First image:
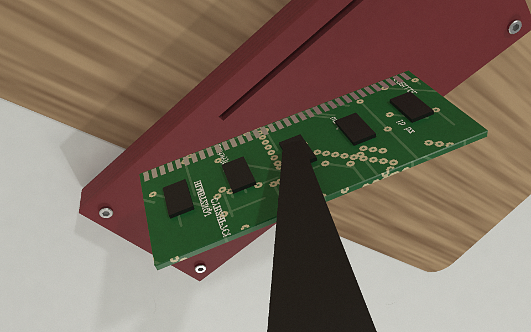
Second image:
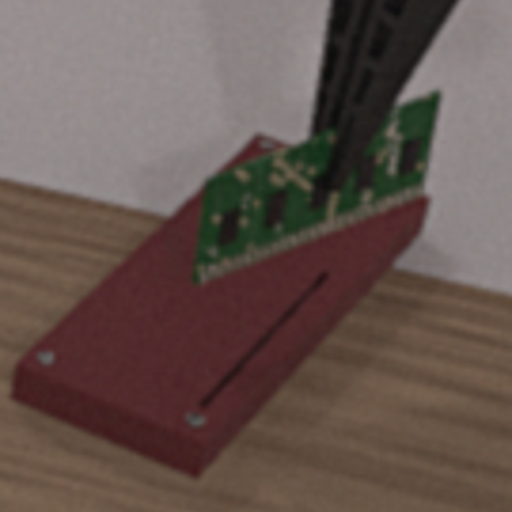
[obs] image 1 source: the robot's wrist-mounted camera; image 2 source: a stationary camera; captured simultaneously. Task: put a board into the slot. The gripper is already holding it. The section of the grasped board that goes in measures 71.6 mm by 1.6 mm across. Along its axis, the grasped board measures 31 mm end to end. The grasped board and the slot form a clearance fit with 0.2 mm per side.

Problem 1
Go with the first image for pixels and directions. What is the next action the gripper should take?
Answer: Tilt the board's back end 5° left, pivoting on its leading end. Roll it 26° counterclockwise, as seen from its back end. Shift the board 15.7 mm right and 15.8 mm toward the top of the picture. Then slide it straight in.
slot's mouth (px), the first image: [322, 31]
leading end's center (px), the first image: [278, 122]
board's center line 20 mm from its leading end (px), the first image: [308, 168]
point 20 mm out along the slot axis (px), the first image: [349, 63]
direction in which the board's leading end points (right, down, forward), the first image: [-0.30, -0.56, 0.77]
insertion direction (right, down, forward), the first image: [-0.22, -0.59, 0.78]
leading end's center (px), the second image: [309, 238]
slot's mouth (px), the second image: [266, 337]
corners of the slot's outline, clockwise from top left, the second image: [321, 273], [329, 275], [206, 406], [199, 403]
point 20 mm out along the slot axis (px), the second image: [281, 270]
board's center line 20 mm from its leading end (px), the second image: [319, 171]
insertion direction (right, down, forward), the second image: [-0.05, 0.73, 0.68]
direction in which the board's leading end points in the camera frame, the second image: [0.03, 0.71, 0.71]
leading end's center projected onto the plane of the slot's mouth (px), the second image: [296, 293]
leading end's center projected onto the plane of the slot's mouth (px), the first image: [263, 91]
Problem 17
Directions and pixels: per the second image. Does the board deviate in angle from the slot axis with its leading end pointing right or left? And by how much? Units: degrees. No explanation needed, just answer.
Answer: right, 3°
